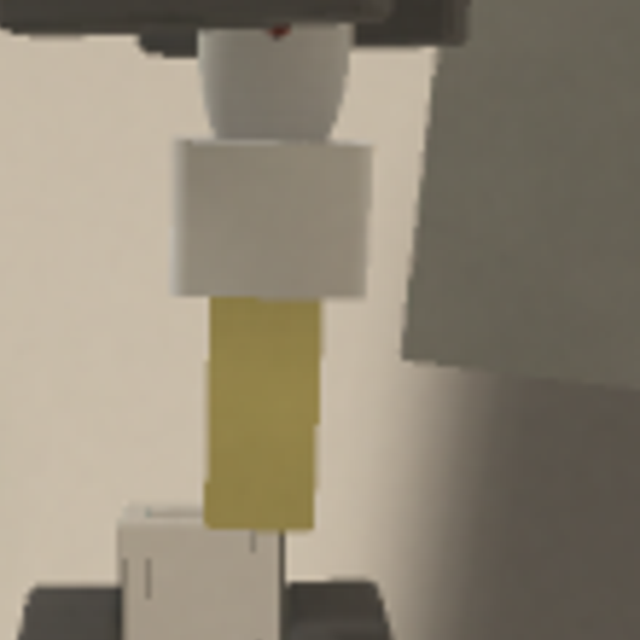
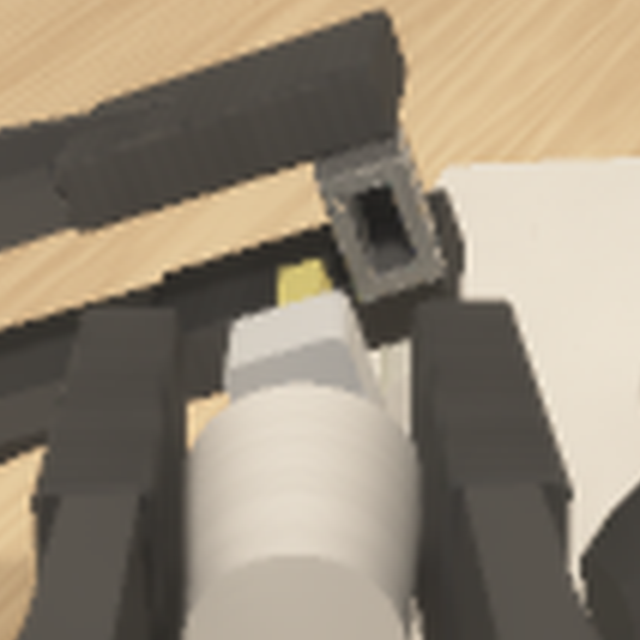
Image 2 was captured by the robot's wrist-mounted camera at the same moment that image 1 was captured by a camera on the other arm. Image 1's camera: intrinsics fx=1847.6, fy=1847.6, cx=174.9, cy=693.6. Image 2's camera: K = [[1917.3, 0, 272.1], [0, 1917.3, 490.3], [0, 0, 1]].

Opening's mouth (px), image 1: x=201, y=511
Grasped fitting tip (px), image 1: x=258, y=524
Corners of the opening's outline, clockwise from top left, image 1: x=148, y=507, x=254, y=505, x=256, y=515, x=147, y=517
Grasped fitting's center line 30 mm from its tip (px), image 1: x=272, y=105
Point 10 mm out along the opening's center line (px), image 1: x=199, y=384
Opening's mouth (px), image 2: x=381, y=231
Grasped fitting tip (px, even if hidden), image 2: x=313, y=299
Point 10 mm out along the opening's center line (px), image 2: x=386, y=263
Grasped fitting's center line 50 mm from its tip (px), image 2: x=300, y=551
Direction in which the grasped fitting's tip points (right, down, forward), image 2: [0.04, -0.47, 0.88]
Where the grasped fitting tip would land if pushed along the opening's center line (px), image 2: x=313, y=298
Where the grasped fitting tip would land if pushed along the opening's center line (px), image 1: x=258, y=530
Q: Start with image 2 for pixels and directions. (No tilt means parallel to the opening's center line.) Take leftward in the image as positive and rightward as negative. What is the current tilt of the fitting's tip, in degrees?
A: -2.4°
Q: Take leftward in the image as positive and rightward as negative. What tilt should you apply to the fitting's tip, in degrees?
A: 2.4°
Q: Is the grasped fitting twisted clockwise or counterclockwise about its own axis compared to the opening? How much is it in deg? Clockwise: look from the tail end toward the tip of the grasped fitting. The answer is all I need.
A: Clockwise, 1.1 deg
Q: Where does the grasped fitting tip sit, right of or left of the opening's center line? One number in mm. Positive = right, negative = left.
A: -7
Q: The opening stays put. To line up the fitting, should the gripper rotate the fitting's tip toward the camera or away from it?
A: Rotate the tip 2.8° away from the camera.
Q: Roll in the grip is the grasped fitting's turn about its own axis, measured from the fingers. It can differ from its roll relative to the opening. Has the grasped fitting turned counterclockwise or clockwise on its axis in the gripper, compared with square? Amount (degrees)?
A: Counterclockwise, 17.9 deg
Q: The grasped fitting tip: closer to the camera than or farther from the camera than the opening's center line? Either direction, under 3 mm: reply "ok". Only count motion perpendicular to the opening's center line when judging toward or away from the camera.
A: Farther
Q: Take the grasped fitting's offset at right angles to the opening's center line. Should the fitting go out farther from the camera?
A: No
